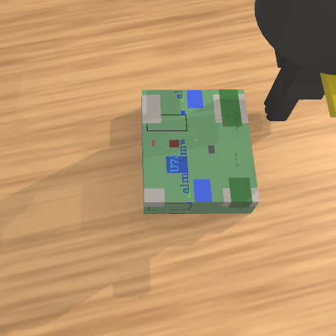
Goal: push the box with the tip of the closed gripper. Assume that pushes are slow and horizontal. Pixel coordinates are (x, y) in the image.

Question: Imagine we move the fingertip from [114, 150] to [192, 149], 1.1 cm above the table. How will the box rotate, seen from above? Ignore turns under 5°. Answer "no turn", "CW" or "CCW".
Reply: no turn

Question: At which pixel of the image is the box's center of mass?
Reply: [195, 150]
